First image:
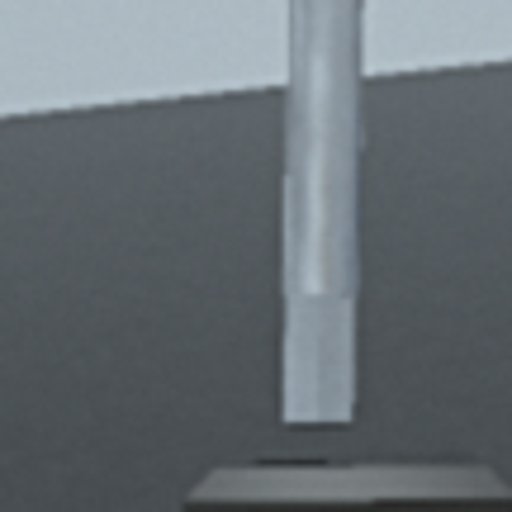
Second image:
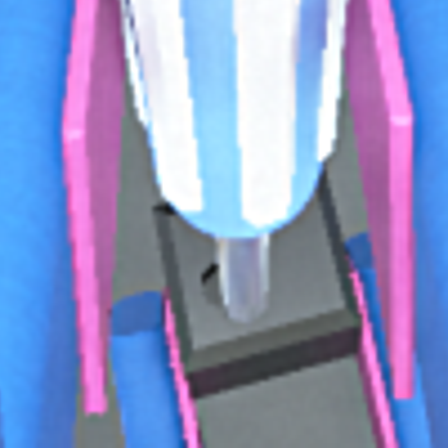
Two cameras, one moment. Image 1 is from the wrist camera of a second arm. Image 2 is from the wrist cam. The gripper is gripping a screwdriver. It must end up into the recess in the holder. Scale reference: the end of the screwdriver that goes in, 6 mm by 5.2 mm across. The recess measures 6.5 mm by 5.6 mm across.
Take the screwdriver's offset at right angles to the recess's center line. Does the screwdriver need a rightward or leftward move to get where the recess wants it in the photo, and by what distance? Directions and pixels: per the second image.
Leftward, 2.8 mm

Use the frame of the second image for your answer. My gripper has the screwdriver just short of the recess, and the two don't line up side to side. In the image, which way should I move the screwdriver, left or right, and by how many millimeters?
Left, 2.8 mm

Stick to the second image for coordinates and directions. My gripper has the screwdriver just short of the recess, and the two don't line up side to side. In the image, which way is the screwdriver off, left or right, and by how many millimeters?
Right, 2.8 mm

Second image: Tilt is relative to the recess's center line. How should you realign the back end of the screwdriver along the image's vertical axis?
Tilt it down

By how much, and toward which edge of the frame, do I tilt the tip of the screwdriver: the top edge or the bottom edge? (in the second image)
3° toward the top edge

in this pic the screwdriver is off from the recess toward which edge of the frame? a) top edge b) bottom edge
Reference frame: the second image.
b

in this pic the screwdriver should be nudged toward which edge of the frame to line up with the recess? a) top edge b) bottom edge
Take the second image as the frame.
a
